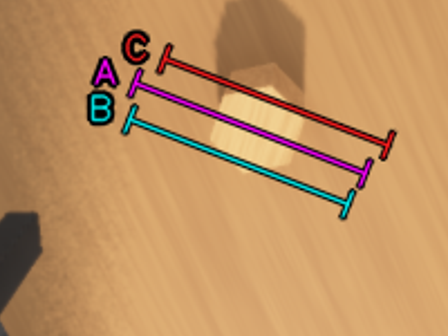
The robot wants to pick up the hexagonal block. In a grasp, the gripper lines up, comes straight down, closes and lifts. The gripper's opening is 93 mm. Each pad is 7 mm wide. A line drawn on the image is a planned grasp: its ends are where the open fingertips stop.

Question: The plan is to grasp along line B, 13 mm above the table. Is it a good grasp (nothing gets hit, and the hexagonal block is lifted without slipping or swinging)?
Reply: No.
